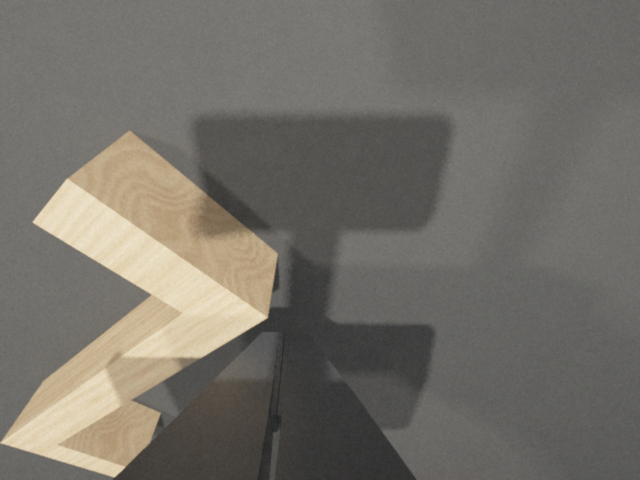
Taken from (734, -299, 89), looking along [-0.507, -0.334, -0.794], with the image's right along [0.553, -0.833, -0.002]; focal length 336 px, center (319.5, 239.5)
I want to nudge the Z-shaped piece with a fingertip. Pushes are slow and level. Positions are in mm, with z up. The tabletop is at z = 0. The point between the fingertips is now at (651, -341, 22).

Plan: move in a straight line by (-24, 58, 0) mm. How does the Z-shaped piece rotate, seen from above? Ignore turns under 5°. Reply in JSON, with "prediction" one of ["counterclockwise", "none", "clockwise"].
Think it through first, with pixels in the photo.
The push goes from (285, 339) to (80, 315).
In the photo, it goes mostly left.
The center of mass is at (124, 358). Projected to the push's height, it's at (113, 378).
The push's line passes above the center of mass.
Pushing left, above the center of mass, turns it counterclockwise.
Answer: {"prediction": "counterclockwise"}

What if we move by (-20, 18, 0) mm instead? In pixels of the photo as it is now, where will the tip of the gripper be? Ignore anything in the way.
(210, 352)

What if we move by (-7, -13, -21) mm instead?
(309, 313)

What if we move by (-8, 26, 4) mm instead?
(197, 335)

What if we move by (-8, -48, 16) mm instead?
(391, 437)

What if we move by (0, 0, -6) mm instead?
(287, 323)
